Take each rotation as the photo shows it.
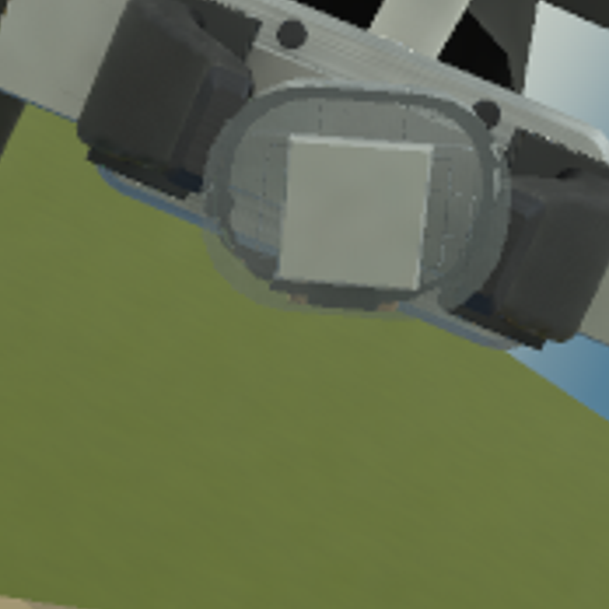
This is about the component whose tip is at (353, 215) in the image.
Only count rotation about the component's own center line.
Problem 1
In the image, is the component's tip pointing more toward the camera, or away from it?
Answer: toward
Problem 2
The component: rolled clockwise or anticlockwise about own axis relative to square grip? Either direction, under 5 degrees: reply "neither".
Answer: anticlockwise
